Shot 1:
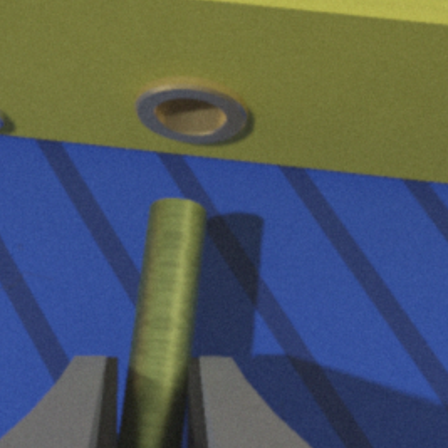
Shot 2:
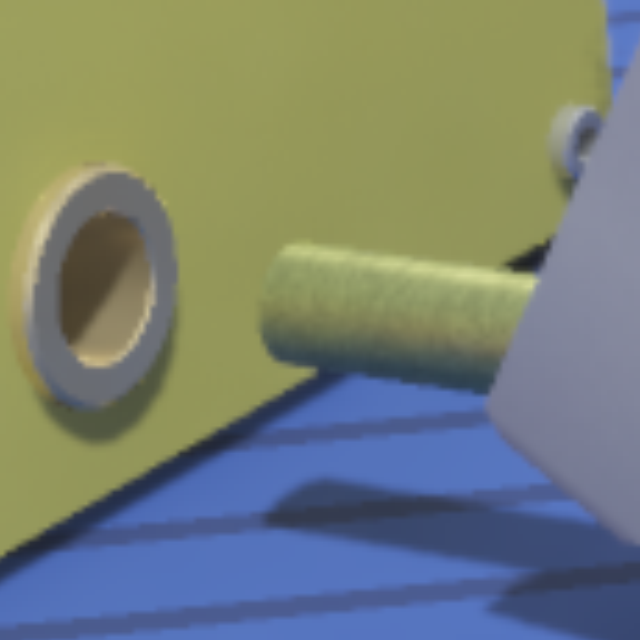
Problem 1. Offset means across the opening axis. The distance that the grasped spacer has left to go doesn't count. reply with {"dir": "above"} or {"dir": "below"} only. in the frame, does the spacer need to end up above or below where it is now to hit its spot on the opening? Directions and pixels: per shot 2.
{"dir": "below"}
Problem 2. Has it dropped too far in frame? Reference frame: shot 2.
No
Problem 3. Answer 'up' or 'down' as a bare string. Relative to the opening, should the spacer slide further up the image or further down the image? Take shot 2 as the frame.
down
